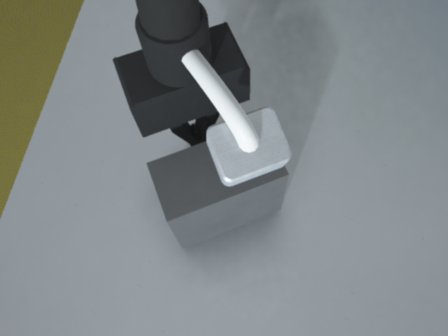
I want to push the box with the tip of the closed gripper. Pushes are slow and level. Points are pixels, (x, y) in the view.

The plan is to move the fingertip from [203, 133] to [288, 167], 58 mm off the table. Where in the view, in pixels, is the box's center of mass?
[220, 188]

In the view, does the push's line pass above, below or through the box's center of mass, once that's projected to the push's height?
Above it

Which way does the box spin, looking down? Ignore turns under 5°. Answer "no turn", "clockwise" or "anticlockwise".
clockwise
